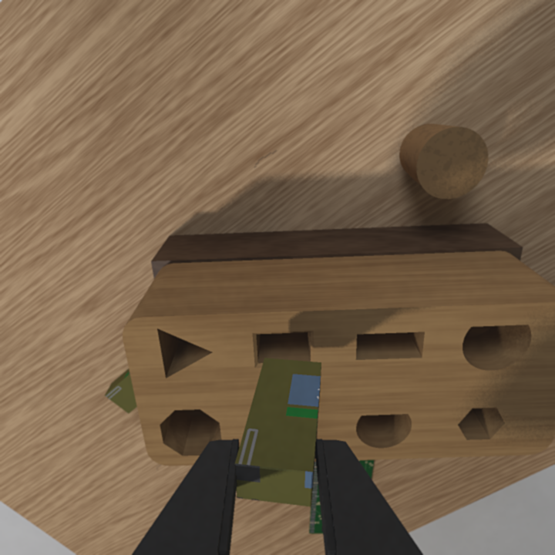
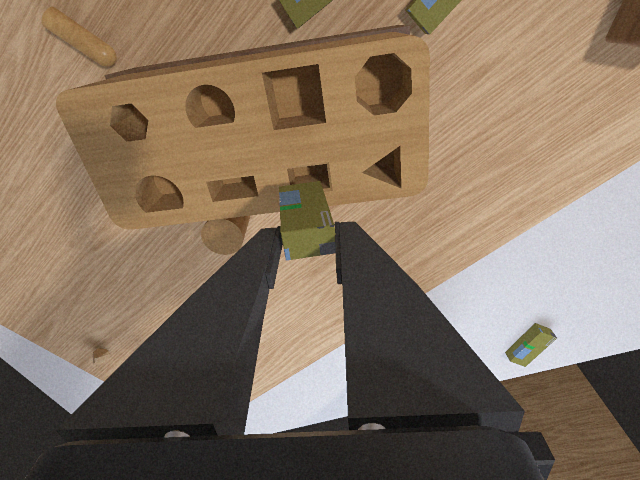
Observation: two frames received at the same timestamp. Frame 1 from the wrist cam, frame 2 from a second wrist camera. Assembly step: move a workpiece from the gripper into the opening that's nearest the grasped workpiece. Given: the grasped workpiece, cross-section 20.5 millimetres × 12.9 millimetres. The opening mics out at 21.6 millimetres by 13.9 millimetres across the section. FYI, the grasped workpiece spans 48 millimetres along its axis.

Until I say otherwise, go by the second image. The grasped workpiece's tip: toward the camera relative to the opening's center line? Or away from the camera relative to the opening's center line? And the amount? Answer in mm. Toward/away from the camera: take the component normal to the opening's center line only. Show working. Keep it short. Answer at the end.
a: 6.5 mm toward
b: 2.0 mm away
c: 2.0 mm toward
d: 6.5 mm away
The second image: tip at (301, 195), opening at (308, 179)
The first image: tip at (292, 374), opening at (283, 349)
Let g be the gap along the axis, d the offset away from the second image's camera, and s the offset to the right in the second image
s ≈ -2.6 mm
In the second image it looks 8.4 mm out along the axis: 0.37 g + 0.93 d + 0.02 s = 8.4
In the first image it looks 8.8 mm out along the axis: 0.55 g - 0.8 d - 0.23 s = 8.8
Solving: g = 17.8 mm, d = 2.0 mm
Answer: b
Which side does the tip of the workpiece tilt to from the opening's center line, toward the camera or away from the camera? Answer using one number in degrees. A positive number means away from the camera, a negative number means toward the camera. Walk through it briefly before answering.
Tip at (301, 195)
30 mm back along its center line: (305, 222)
If it were straight, that would be at (296, 224)
The difference has a component of 3.1 px toward the camera
At about 2.04 px/mm, that's 3.1 / 2.04 = 1.5 mm
Its rear end leans asin(1.5 / 30) = 3° that way, so its tip points away from the camera
Answer: +3
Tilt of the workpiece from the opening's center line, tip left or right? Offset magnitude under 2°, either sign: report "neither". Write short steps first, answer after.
Tip at (301, 195)
30 mm back along its center line: (305, 222)
If it were straight, that would be at (296, 224)
The difference has a component of 8.9 px right
At about 2.33 px/mm, that's 8.9 / 2.33 = 3.8 mm
Its rear end leans asin(3.8 / 30) = 7° that way, so its tip points left
Answer: left
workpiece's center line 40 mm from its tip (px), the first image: (277, 461)
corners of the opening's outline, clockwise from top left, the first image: (255, 335), (310, 333), (310, 363), (258, 365)
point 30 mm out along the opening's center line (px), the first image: (284, 398)
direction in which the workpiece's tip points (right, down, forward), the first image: [0.14, -0.42, 0.90]
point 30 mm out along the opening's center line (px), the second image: (305, 203)
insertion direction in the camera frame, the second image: [0.02, -0.52, 0.86]
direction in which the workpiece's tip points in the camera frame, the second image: [-0.11, -0.49, 0.87]
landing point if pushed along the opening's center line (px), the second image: (303, 181)
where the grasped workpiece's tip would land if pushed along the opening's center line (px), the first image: (291, 347)
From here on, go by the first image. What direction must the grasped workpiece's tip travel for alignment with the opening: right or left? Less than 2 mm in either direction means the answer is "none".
left
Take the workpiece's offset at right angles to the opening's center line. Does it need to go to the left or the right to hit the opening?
left
